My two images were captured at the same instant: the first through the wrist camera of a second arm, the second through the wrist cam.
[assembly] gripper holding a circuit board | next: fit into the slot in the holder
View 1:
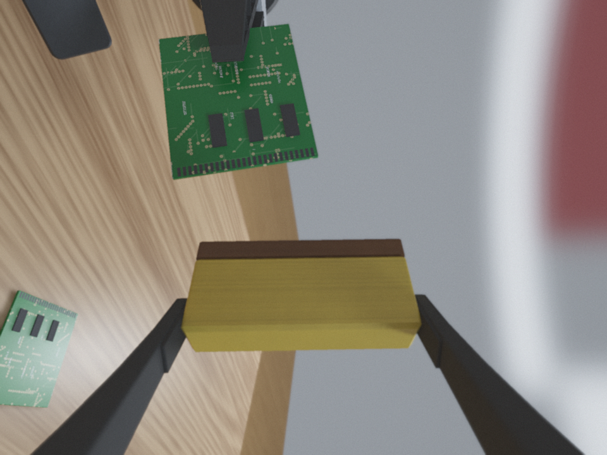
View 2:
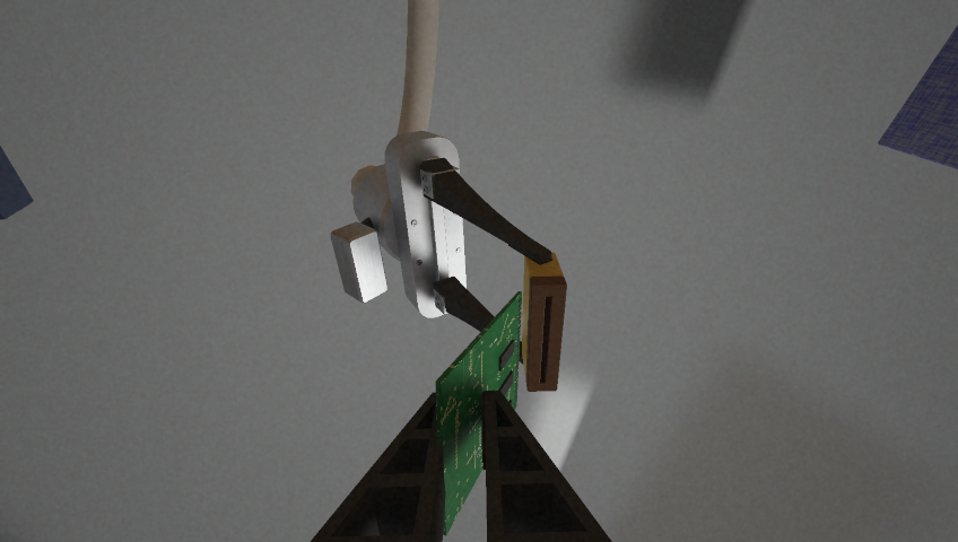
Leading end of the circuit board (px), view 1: (246, 168)
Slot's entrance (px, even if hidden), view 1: (300, 253)
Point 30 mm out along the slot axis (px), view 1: (299, 195)
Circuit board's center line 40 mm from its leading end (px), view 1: (232, 79)
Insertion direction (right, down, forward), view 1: [0.02, 0.75, -0.66]
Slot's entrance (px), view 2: (545, 342)
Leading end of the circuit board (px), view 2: (517, 351)
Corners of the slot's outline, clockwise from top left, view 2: (545, 296), (551, 296), (545, 382), (540, 383)
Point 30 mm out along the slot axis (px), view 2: (555, 388)
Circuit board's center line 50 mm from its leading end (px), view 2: (463, 432)
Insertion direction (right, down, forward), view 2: [0.00, -0.50, 0.86]
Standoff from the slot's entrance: 2.78 cm
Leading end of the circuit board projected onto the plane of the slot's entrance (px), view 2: (512, 312)
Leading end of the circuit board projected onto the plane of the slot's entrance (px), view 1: (239, 223)
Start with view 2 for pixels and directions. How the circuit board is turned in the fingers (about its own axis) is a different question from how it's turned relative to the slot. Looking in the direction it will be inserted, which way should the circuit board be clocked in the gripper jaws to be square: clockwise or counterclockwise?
Counterclockwise
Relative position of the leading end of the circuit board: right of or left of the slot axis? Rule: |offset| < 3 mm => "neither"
Left
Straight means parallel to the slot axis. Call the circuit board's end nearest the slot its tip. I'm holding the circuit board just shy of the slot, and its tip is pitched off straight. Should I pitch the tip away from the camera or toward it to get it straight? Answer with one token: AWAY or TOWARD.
TOWARD
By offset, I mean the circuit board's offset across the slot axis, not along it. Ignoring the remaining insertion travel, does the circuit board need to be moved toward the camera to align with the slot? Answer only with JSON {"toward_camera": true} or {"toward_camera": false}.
{"toward_camera": false}
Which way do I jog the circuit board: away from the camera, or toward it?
away
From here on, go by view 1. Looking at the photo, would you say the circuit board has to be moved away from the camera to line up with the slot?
Yes
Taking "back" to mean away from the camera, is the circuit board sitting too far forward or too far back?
too far forward
